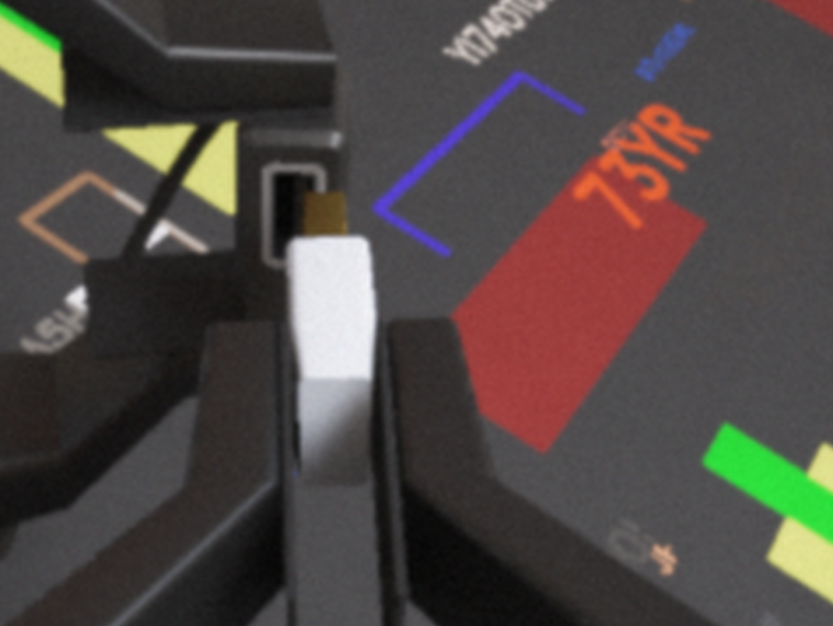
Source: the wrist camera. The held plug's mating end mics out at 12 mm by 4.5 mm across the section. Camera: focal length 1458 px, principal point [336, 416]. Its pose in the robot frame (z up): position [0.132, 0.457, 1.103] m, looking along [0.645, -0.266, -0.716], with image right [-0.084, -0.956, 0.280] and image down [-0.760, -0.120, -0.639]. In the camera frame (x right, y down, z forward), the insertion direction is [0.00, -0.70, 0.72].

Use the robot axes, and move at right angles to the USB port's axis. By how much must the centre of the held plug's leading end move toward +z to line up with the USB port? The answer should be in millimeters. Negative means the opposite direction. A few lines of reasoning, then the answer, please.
Move to the right ≈ -3.4 mm, along [-0.08, -0.96, 0.25]
Move further from the camera ≈ 2.8 mm, along [-0.10, -0.25, -0.96]
z: -3.4 × 0.25 + 2.8 × -0.96 = -3.5 mm
Answer: -3.5

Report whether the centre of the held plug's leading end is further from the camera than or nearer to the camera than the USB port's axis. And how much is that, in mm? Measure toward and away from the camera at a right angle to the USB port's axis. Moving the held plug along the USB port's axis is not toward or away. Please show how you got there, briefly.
Tip at [322, 234], USB port at [293, 217]
Gap along the axis ≈ 7.0 mm
Pushed straight in, it lands at [323, 198]
Its miss has a component of 19.5 px nearer to the camera
Scale that way ≈ 7.09 px/mm
Offset = 19.5 / 7.09 = 2.8 mm
Answer: 2.8 mm nearer

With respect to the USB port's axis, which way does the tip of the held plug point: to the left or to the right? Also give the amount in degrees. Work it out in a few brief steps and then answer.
Tip at [322, 234]
30 mm back along its center line: [334, 423]
If it were straight, that would be at [322, 423]
The difference has a component of 12.0 px to the right
At about 10.36 px/mm, that's 12.0 / 10.36 = 1.2 mm
Its rear end leans asin(1.2 / 30) = 2° that way, so its tip points to the left
Answer: 2° left

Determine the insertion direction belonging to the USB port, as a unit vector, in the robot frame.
[0.99, -0.10, -0.07]

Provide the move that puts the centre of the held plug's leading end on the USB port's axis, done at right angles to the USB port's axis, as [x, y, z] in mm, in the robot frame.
[0.0, 2.6, -3.5]

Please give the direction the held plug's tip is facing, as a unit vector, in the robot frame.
[0.99, -0.07, -0.08]

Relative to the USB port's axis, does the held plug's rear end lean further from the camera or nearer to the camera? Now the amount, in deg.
0°

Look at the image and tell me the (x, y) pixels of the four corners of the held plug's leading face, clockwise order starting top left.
[302, 190], [343, 190], [342, 276], [303, 277]

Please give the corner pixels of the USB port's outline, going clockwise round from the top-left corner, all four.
[271, 171], [316, 172], [313, 260], [270, 259]
